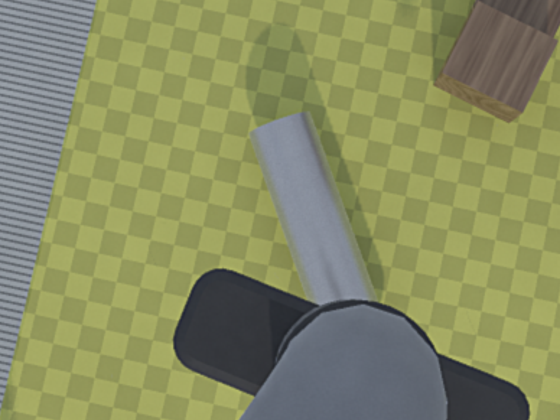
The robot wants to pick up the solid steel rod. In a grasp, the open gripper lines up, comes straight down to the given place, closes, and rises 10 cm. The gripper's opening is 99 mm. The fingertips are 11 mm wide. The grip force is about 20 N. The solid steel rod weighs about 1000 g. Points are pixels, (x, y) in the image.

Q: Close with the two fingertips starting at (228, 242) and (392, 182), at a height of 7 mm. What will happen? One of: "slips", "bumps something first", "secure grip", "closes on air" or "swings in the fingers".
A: secure grip
